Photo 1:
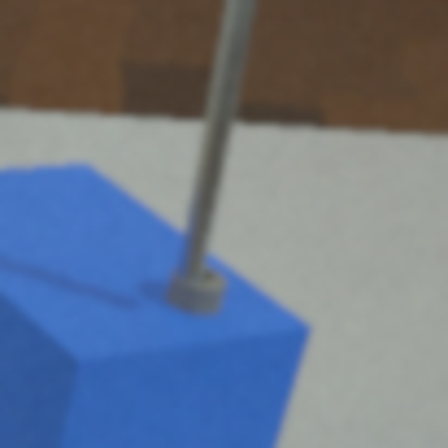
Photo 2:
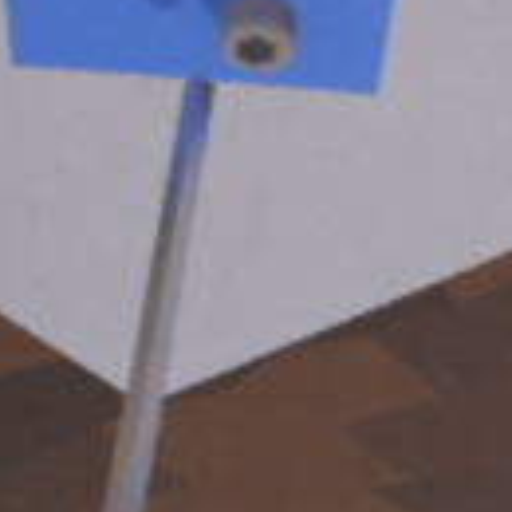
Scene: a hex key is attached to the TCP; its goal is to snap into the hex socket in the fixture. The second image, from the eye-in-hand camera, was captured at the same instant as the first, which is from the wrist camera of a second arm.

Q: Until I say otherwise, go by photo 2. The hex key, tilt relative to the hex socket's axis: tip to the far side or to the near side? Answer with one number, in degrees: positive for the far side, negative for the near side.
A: 1
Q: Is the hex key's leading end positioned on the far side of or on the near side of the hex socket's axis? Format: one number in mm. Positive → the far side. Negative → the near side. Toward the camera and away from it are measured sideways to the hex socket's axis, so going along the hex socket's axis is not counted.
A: 3.5
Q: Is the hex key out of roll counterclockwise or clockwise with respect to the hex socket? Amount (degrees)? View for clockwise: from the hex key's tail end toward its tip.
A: Can't tell exactly from this view: somewhere between 35° clockwise and 3° counterclockwise. A closer look or another angle would help.
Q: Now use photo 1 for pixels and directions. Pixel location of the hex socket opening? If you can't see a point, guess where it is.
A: [200, 274]
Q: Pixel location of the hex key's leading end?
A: [189, 276]
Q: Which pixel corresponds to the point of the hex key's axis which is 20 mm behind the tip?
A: [221, 112]
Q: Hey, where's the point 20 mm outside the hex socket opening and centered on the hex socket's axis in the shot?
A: [241, 114]
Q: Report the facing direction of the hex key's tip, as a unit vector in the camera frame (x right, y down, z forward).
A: [-0.11, 0.82, 0.56]
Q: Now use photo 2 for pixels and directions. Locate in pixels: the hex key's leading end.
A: [200, 86]
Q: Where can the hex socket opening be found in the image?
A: [256, 51]
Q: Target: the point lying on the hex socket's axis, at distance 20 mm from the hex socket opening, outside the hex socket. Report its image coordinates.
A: [241, 235]
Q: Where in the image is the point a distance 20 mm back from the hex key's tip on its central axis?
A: [167, 267]
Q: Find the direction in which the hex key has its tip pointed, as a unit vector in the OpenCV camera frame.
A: [0.16, -0.83, 0.53]
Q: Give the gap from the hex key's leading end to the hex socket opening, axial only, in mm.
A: 1.8
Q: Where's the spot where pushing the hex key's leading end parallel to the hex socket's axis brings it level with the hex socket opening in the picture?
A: [201, 71]
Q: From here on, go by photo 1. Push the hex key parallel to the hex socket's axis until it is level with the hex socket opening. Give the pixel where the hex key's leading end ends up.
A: [186, 290]
